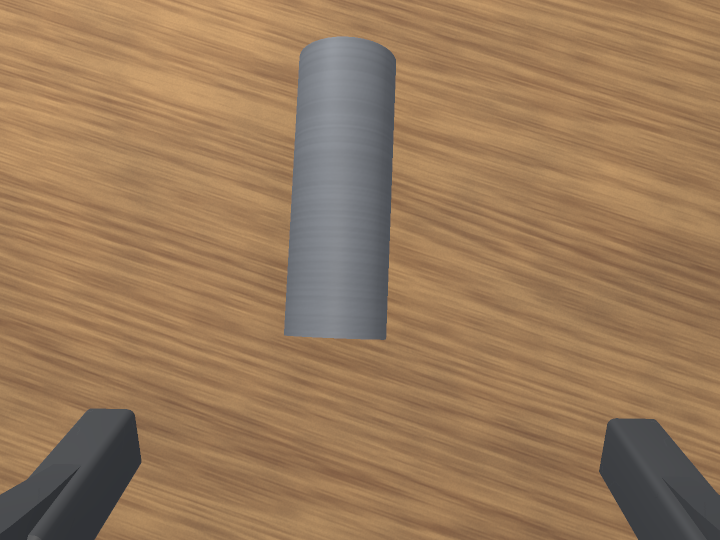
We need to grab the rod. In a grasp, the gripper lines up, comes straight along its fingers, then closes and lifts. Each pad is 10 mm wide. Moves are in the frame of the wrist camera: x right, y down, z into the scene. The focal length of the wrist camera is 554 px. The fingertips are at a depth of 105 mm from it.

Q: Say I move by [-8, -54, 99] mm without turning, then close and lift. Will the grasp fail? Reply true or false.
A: true

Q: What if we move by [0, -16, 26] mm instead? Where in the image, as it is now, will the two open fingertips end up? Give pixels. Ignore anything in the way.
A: [183, 336] and [553, 342]

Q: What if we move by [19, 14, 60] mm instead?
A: [280, 423] and [575, 429]
